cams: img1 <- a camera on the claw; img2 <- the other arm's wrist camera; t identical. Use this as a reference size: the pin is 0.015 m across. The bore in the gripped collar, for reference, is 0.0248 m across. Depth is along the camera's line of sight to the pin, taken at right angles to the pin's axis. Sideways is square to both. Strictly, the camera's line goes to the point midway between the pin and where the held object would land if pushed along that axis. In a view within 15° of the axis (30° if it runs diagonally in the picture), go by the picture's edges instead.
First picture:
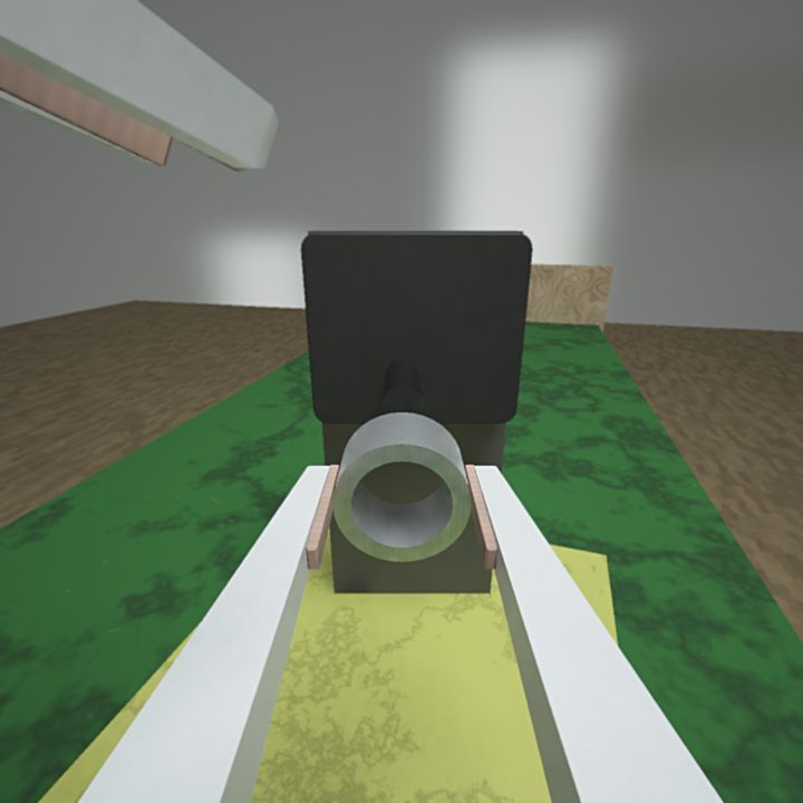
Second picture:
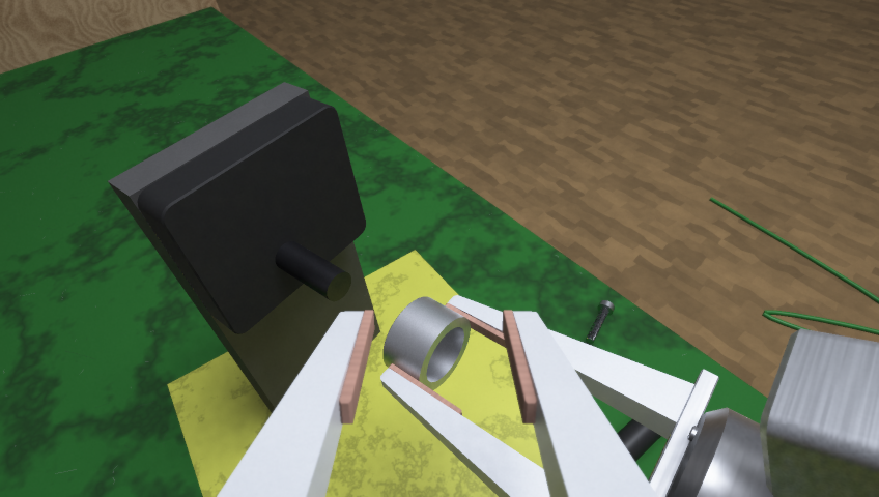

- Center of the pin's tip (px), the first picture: (402,405)
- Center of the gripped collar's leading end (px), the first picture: (402,467)
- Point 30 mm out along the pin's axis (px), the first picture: (402,441)
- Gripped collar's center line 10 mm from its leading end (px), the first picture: (402,486)
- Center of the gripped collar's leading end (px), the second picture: (409,332)
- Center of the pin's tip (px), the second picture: (339,286)
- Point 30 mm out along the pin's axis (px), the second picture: (387,316)
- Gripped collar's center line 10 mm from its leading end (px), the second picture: (428,343)
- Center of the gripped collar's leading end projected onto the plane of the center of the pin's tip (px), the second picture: (340,289)
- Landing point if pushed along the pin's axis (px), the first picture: (402,410)

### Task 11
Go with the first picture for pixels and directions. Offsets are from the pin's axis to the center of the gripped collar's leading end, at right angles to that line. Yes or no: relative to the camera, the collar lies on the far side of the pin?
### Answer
Yes

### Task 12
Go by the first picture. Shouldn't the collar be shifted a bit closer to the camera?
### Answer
Yes

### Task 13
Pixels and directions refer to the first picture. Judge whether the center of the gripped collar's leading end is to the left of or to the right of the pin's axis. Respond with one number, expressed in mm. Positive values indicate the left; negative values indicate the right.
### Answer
0.1

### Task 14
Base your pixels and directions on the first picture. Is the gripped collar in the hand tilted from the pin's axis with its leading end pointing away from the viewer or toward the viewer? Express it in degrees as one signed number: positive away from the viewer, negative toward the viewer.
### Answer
0

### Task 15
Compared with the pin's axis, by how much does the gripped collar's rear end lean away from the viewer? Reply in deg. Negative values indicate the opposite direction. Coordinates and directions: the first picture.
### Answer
0
